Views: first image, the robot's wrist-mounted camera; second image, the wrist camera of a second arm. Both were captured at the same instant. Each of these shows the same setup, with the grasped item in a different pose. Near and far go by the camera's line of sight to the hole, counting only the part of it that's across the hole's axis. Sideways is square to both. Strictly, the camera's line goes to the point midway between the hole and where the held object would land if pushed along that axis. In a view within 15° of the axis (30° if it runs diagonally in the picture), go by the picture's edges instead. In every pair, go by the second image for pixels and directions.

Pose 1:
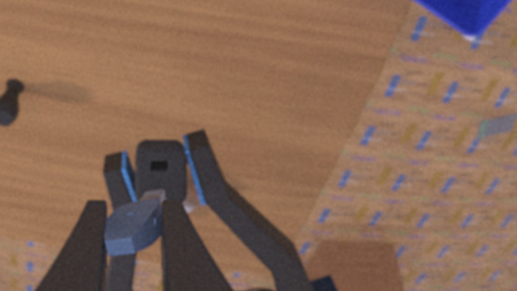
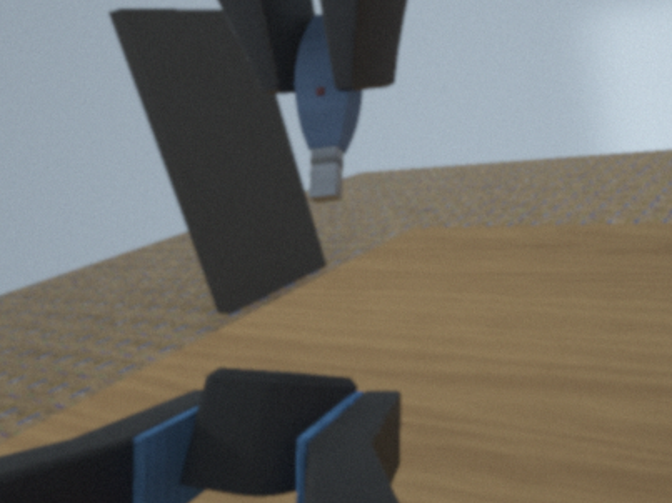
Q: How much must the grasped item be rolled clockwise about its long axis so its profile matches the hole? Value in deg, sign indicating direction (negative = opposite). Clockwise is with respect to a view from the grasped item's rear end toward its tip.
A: 12

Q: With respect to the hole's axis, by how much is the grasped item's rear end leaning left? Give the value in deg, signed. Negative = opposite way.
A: 9

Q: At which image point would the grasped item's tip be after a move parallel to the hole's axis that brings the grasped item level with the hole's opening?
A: (287, 372)

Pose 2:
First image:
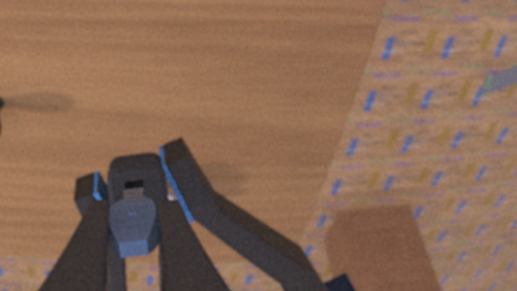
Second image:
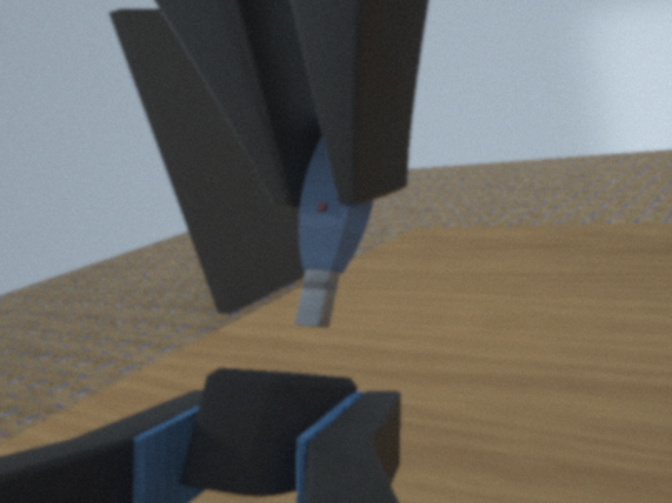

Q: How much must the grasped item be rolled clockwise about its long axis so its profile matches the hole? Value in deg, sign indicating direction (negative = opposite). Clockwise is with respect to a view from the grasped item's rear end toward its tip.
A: 0

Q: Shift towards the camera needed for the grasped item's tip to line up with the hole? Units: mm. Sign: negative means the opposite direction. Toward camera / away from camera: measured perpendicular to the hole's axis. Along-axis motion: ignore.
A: 0.0

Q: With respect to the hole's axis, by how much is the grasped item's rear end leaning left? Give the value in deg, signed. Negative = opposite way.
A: 0

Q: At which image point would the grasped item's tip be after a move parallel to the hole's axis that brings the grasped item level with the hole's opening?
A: (302, 373)

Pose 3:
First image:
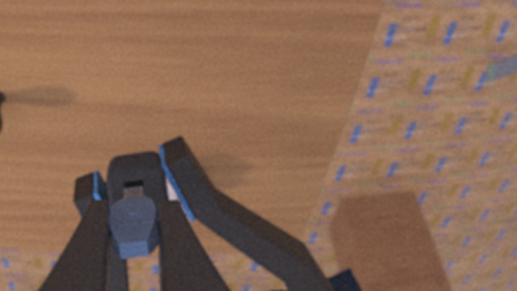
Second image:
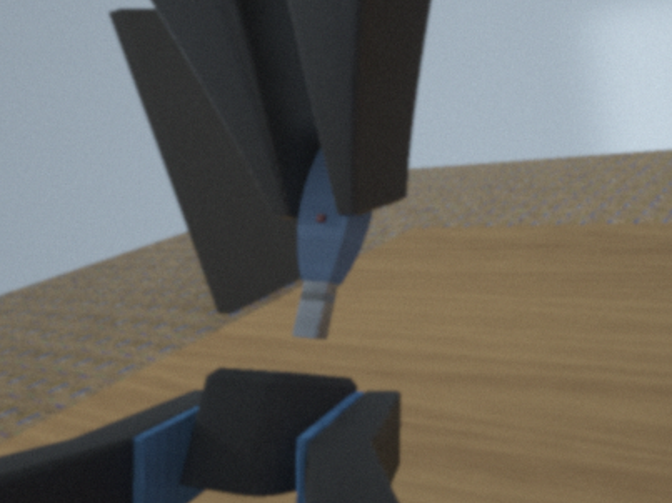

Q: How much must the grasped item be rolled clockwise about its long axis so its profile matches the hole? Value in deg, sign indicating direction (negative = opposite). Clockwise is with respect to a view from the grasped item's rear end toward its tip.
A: 0

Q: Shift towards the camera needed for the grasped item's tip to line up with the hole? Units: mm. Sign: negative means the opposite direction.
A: 0.0

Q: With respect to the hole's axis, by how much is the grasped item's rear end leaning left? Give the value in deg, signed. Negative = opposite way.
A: 0

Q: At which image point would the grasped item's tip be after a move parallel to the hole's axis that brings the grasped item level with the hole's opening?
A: (302, 373)
